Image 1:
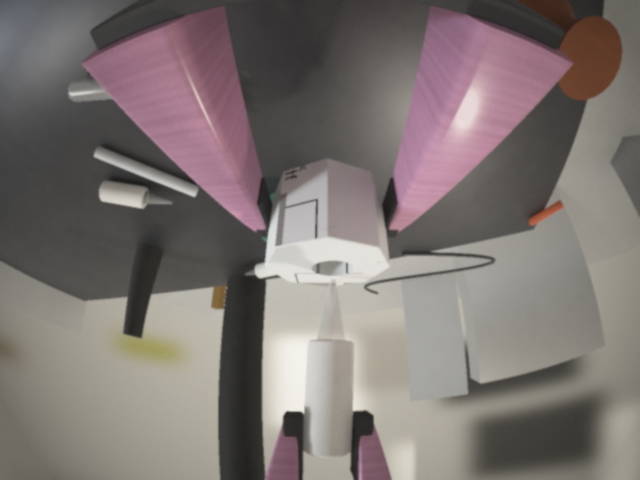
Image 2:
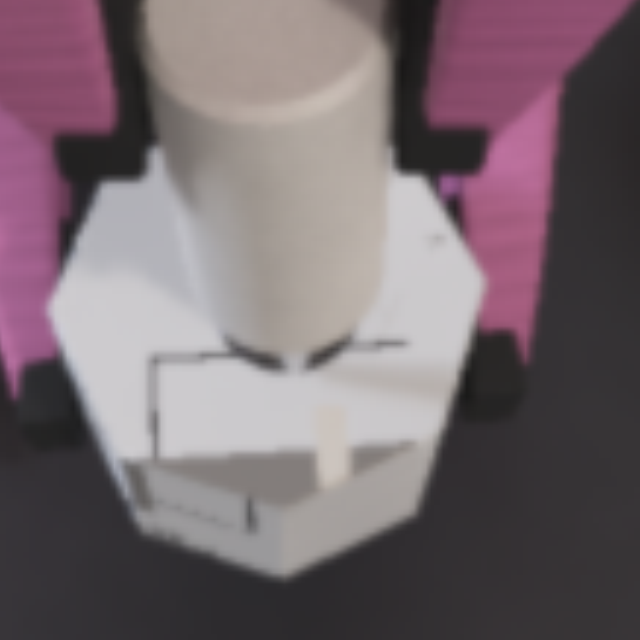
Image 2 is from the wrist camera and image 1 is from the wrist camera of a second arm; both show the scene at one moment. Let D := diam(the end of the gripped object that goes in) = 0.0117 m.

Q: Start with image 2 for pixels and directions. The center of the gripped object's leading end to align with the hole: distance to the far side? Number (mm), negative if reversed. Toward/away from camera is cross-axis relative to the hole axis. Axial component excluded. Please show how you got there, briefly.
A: Image 2: leading end at (295, 363), hole at (287, 304)
Image 1: leading end at (333, 279), hole at (332, 268)
Let g be the gap along the axis, d the offset away from image 2's camera, and s the offset to the right in image 2
s ≈ 1.0 mm
In image 2 it looks -6.8 mm out along the axis: 0.39 g + 0.92 d - 0.01 s = -6.8
In image 1 it looks 4.8 mm out along the axis: 0.93 g - 0.36 d + 0.04 s = 4.8
Solving: g = 1.9 mm, d = -8.2 mm
Answer: 8.2
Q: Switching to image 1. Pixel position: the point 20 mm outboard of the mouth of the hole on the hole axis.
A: (333, 315)
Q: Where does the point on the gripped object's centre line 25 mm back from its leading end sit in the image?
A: (331, 335)
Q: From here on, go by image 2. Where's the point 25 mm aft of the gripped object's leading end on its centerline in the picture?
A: (288, 277)
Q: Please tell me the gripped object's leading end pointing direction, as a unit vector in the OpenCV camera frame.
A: [0.07, 0.49, 0.87]
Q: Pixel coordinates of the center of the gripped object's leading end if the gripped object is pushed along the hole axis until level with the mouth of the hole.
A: (295, 368)
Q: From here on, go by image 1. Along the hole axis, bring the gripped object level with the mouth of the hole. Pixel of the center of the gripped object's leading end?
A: (333, 275)
